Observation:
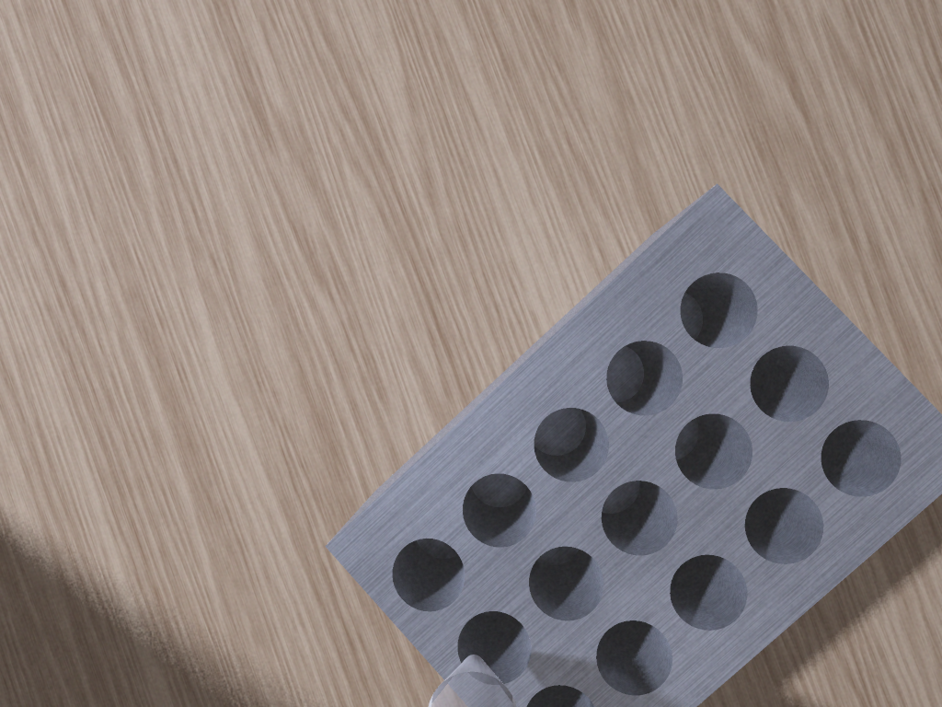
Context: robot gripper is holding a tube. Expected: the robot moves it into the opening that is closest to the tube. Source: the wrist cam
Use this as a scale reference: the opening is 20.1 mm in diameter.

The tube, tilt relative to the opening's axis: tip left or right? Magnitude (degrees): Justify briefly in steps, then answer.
Tip at (473, 664)
10 mm back along its center line: (473, 693)
If it were straight, that would be at (471, 693)
The difference has a component of 1.5 px right
At about 4.57 px/mm, that's 1.5 / 4.57 = 0.3 mm
Its rear end leans asin(0.3 / 10) = 2° that way, so its tip points left
=> 2° left
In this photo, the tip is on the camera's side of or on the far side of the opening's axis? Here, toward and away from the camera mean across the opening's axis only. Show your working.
Tip at (473, 664), opening at (494, 648)
Gap along the axis ≈ 15.9 mm
Pushed straight in, it lands at (476, 627)
Its miss has a component of 19.4 px towards the camera
Scale that way ≈ 3.67 px/mm
Offset = 19.4 / 3.67 = 5.3 mm
=> Camera's side
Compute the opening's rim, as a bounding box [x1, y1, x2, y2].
[457, 611, 531, 684]
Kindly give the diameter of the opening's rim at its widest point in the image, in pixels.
75
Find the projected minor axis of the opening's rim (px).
72
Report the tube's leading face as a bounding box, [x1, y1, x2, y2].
[464, 654, 483, 674]
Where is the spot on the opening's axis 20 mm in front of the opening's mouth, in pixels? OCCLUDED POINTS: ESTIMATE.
(493, 700)
